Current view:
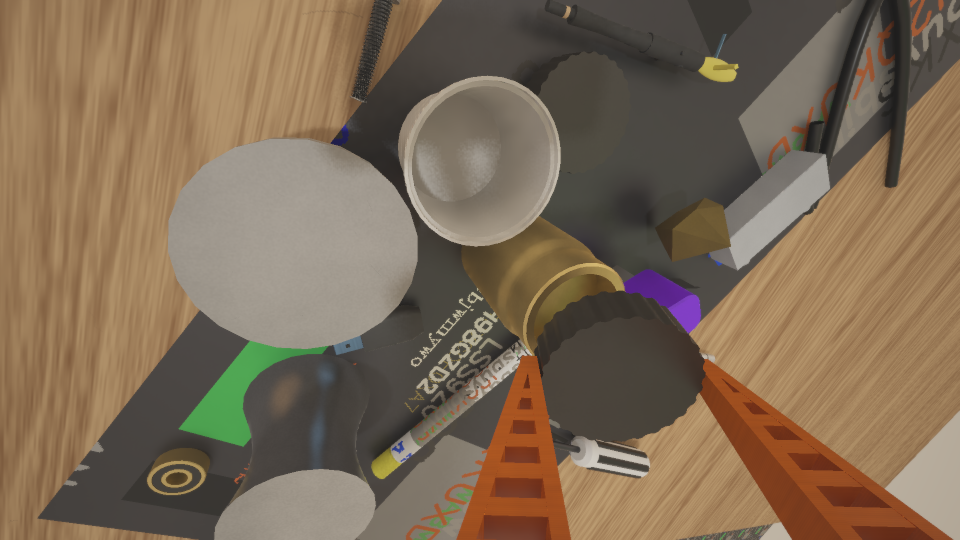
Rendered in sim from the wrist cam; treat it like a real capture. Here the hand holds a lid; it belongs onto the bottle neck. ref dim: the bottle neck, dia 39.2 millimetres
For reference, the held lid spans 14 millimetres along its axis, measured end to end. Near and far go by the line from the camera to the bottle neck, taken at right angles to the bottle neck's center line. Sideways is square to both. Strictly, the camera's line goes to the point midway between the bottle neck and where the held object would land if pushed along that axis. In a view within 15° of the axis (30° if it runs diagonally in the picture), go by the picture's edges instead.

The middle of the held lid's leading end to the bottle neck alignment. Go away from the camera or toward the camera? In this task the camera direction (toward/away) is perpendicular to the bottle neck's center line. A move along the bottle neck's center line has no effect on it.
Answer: Toward
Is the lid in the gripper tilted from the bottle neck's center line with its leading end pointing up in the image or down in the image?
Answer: Up
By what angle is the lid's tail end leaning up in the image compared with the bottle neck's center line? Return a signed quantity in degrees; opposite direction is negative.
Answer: -15
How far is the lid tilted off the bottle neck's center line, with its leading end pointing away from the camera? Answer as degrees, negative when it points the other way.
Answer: 15
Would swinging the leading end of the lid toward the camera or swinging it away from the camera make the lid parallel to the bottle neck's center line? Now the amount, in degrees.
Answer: Toward, 15°
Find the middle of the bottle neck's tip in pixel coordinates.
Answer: (577, 317)
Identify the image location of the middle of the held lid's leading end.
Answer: (606, 354)
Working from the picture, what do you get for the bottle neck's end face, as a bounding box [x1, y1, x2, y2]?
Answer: [526, 266, 625, 363]
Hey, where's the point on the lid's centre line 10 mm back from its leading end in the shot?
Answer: (616, 376)
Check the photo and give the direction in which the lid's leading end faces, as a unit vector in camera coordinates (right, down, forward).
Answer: [0.03, -0.43, 0.90]
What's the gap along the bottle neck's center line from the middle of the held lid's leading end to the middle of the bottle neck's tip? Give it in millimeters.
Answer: 14 mm
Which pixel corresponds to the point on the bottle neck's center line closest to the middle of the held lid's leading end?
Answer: (603, 342)
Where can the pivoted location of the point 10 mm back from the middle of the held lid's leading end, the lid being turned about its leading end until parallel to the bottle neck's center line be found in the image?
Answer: (628, 375)
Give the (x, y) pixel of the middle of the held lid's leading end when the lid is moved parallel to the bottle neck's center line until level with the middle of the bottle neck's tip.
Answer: (581, 329)
